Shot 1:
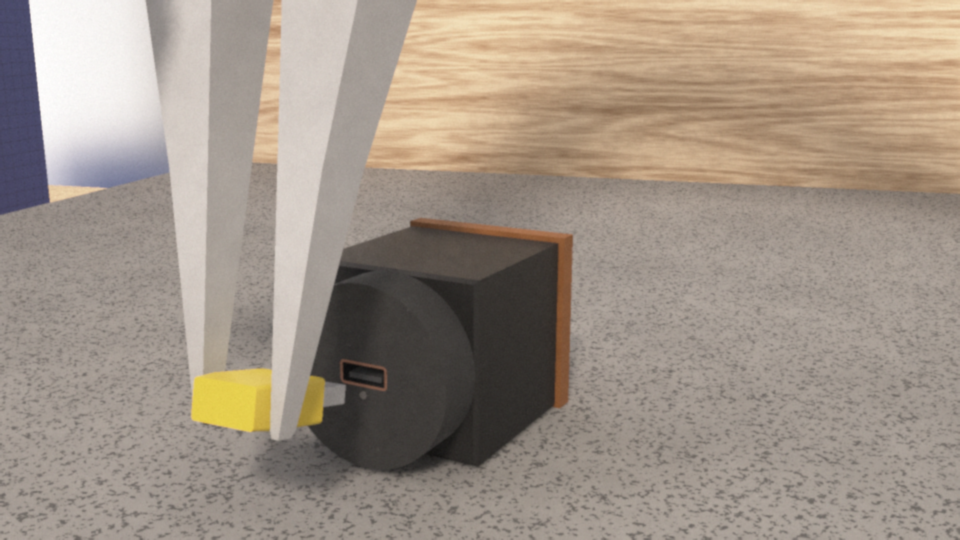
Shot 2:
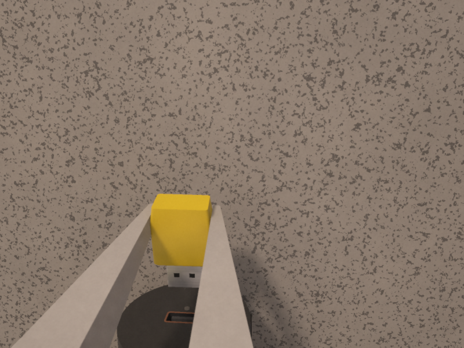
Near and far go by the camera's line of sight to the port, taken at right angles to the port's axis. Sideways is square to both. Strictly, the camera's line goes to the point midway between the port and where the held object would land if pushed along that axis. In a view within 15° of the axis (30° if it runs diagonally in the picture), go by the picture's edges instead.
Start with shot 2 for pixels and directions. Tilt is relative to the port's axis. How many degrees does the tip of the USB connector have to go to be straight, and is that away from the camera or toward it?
14°, toward the camera

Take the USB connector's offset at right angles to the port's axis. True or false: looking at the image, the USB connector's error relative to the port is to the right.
True

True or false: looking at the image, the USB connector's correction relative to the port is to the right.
False

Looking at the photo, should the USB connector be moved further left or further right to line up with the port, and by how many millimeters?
Further left, 1 mm

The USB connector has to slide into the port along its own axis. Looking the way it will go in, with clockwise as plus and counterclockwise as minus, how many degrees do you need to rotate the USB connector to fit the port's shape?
+3°

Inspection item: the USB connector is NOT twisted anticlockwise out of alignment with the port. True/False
False

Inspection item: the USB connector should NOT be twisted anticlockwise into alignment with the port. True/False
True
